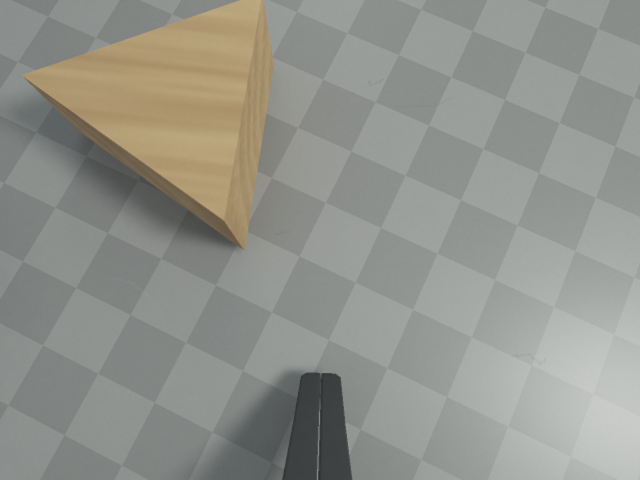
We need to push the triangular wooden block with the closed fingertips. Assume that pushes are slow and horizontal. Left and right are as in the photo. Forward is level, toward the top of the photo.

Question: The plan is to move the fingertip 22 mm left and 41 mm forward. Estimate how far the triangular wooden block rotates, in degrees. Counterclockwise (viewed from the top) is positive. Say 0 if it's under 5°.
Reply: 0
